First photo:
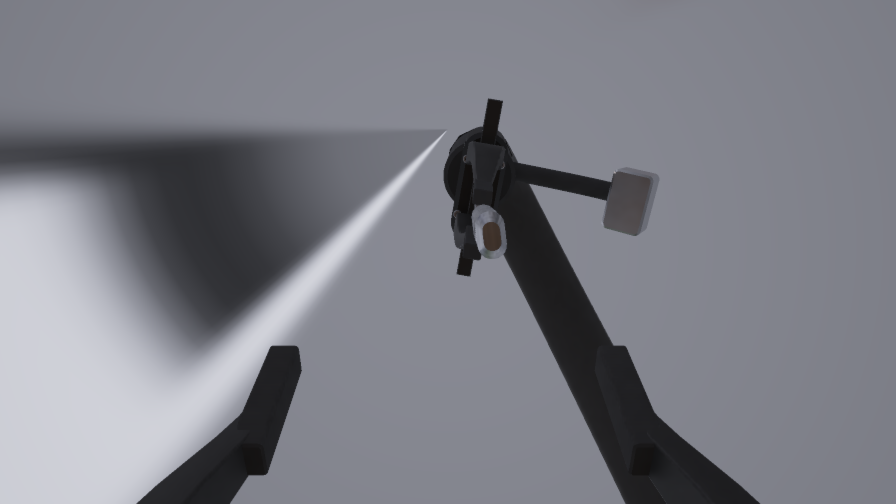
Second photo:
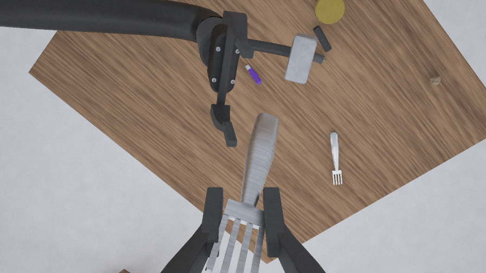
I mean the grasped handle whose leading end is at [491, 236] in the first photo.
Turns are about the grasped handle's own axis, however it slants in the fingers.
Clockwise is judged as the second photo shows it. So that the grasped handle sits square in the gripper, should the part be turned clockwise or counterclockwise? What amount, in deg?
Counterclockwise, 17°

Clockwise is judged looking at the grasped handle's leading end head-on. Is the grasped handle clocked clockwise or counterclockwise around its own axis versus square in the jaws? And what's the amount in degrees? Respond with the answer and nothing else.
Counterclockwise, 17°
